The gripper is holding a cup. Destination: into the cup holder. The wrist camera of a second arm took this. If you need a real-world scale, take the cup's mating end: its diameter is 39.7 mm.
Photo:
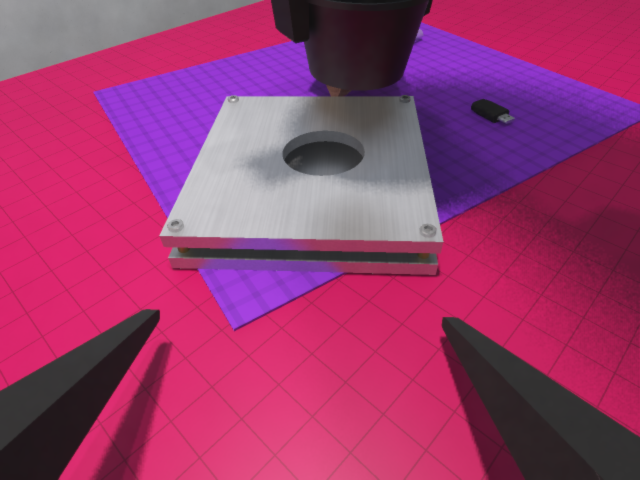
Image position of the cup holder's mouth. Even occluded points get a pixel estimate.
(323, 151)
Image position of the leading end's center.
(356, 68)
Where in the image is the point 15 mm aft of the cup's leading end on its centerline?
(358, 31)
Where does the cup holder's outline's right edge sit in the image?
(364, 151)
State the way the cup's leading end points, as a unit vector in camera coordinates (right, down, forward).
[0.00, 0.70, 0.71]
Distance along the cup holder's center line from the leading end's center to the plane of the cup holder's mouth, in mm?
45.5 mm
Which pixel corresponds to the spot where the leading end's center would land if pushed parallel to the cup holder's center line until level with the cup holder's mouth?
(353, 160)
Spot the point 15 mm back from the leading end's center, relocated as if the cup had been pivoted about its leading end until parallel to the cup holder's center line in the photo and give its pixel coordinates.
(357, 31)
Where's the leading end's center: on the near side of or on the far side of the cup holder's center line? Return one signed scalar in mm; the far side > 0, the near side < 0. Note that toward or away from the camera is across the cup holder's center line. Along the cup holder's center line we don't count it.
-8.2
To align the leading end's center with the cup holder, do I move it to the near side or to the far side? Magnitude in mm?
8.2 mm to the far side
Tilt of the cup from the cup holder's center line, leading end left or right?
left
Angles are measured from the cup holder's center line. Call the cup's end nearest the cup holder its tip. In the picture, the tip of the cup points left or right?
left
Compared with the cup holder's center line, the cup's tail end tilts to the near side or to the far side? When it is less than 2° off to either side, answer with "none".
none
